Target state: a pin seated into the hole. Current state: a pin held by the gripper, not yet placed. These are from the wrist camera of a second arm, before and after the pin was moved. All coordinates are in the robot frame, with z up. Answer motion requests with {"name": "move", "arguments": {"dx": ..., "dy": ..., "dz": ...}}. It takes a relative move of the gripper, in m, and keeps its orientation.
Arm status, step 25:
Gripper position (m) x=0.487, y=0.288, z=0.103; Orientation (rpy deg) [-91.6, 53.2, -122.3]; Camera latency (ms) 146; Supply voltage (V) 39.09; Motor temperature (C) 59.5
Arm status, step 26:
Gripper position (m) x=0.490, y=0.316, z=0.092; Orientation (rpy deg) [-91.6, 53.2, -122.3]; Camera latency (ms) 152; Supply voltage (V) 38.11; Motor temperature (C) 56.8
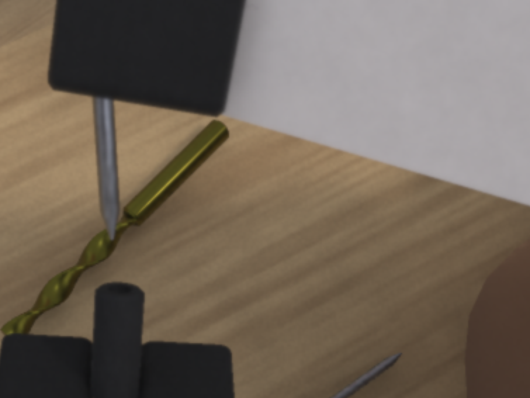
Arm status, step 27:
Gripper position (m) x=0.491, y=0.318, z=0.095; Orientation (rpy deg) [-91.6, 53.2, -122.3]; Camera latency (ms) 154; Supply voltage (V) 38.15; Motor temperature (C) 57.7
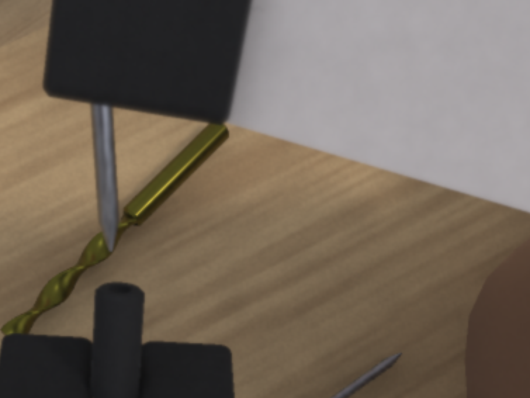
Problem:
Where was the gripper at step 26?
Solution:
x=0.490, y=0.316, z=0.092
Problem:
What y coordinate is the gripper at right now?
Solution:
0.318 m
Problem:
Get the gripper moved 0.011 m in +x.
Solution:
{"name": "move", "arguments": {"dx": 0.011, "dy": 0.000, "dz": 0.000}}
